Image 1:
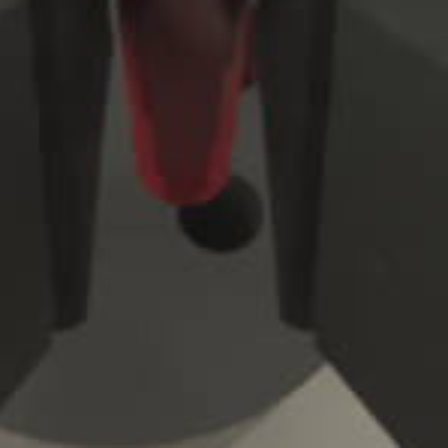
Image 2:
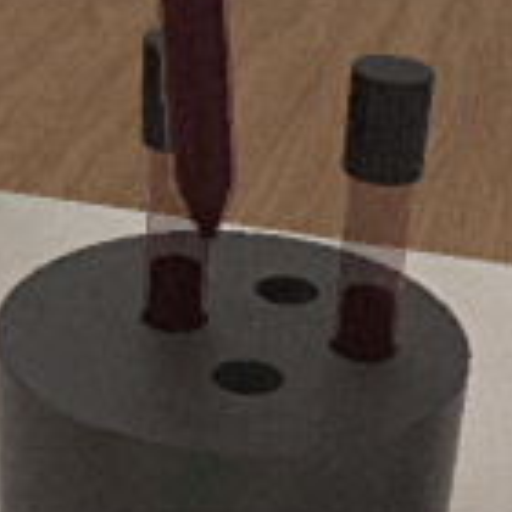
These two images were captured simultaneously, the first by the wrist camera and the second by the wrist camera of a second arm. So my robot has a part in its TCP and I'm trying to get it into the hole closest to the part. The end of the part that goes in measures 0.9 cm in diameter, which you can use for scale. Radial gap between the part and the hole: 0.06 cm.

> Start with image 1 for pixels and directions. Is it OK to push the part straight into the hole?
No. Tilt the part's upper end 5° right and 5° away from the camera, pivoting on its bottom. Shift the part 4.7 mm right and 5.5 mm away from the camera. Then guide it straight in.
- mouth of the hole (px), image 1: (220, 211)
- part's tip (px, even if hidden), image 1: (183, 184)
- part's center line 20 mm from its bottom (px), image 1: (183, 117)
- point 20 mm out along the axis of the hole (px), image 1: (247, 149)
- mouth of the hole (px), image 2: (248, 377)
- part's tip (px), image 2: (207, 242)
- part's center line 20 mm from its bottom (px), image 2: (198, 97)
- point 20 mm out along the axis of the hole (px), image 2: (257, 246)
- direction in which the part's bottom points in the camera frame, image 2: [0.01, 0.88, 0.47]
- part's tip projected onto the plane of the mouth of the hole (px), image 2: (201, 363)
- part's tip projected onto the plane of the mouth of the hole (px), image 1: (165, 239)
